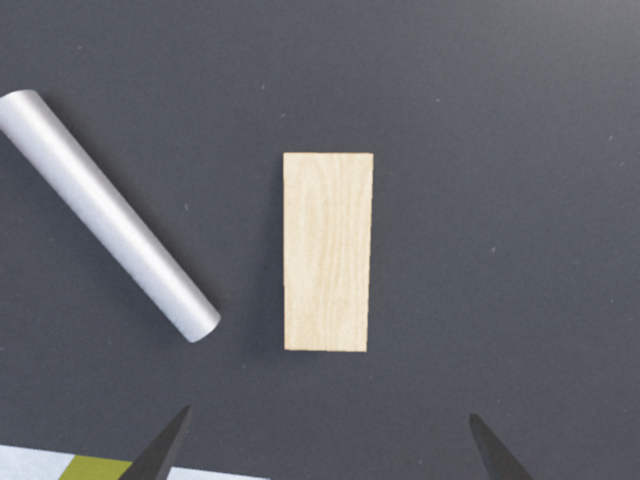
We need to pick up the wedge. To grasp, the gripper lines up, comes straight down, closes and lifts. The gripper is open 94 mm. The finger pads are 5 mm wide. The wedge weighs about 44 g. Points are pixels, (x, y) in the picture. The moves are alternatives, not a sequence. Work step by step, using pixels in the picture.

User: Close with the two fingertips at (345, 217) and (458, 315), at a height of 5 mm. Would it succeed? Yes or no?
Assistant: Way in: a finger hits the wedge at (343, 223).
Answer: No

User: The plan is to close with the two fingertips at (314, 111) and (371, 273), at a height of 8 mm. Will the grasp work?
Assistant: Way in: a finger hits the wedge at (368, 282).
Answer: No

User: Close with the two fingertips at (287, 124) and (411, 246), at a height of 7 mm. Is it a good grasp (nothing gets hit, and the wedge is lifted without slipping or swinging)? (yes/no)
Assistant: Way in: clear.
The fingers overlap it by 3 mm from their tips.
They meet a corner or a slope.
That's too steep for friction to hold.
Answer: no
